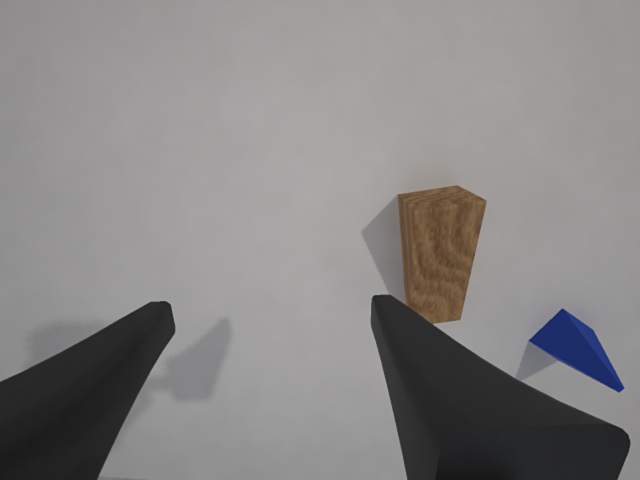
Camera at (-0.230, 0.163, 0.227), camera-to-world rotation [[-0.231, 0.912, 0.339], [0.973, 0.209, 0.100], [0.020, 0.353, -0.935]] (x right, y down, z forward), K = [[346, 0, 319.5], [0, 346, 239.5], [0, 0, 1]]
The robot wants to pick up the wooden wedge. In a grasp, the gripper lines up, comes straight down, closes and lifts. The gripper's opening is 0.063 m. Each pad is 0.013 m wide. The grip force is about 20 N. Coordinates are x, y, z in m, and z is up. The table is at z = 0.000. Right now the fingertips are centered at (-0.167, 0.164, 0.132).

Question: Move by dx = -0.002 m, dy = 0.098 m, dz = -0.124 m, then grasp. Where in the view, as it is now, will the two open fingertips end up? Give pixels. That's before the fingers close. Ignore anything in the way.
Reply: (388, 239) and (480, 236)

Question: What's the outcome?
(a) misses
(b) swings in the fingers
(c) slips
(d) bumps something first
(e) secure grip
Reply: e
